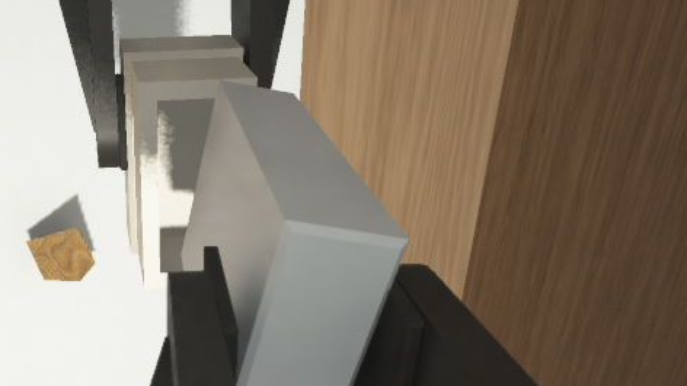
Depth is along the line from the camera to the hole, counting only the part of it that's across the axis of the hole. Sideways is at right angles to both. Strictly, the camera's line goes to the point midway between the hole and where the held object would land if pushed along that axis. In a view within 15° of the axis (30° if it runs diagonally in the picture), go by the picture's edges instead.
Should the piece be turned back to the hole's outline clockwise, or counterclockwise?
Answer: counterclockwise

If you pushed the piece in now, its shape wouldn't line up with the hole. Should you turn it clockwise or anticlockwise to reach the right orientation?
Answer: Turn it anticlockwise.

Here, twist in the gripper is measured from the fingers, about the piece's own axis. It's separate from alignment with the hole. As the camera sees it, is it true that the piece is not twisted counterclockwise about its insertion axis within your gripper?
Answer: Yes

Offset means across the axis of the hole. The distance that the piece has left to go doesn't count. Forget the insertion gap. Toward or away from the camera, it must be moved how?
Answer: Away from the camera

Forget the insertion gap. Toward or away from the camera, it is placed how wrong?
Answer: Too much toward the camera

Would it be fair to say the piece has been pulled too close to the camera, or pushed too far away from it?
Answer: pulled

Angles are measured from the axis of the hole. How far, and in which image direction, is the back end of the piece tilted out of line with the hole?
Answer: 3° to the left

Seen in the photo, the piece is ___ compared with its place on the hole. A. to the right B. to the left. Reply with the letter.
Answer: A

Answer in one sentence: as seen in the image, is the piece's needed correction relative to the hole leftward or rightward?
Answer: Its needed correction is leftward.

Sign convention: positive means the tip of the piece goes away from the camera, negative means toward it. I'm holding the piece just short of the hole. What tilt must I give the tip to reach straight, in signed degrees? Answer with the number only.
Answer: -2
